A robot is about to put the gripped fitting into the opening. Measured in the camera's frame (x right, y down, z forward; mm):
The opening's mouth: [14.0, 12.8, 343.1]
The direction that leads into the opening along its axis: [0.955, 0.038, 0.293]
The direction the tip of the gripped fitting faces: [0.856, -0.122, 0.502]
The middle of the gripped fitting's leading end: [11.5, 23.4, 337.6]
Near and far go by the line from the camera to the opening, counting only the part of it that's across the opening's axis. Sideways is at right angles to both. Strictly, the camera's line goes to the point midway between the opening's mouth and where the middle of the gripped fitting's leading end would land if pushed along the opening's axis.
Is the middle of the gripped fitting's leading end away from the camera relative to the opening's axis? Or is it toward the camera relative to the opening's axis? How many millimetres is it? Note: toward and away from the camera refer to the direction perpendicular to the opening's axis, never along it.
Toward, 4.1 mm
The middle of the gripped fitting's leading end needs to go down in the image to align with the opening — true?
No
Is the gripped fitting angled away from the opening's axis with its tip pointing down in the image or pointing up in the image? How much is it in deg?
Up, 10 degrees
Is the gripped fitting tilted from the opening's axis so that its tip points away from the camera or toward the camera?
Away
